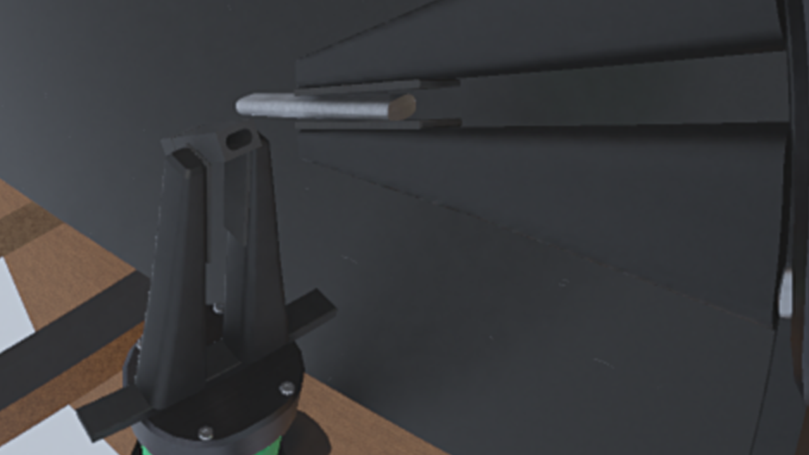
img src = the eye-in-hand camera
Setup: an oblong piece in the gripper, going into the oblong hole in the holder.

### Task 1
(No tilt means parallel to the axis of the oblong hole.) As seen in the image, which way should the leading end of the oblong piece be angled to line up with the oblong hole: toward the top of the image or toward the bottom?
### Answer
bottom
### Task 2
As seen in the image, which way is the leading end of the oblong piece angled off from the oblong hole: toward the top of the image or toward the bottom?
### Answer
top
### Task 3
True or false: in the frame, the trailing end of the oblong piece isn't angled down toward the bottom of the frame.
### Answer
False
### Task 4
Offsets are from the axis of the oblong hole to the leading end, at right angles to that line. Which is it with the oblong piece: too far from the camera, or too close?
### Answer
Too far from the camera, 3.7 mm.
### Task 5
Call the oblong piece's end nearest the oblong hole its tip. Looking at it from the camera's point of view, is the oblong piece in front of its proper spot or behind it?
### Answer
behind
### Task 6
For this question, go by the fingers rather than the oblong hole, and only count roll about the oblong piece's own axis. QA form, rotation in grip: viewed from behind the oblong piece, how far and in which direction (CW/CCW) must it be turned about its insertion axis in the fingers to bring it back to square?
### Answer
17° CW
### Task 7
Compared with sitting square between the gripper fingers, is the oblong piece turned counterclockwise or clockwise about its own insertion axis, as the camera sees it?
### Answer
Counterclockwise
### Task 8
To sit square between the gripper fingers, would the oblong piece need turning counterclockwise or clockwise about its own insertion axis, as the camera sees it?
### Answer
Clockwise
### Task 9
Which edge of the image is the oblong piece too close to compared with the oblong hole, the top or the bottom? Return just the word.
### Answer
top
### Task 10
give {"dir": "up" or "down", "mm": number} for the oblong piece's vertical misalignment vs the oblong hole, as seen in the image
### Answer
{"dir": "up", "mm": 8.3}
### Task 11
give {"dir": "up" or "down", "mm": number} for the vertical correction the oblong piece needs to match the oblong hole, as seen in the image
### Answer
{"dir": "down", "mm": 8.3}
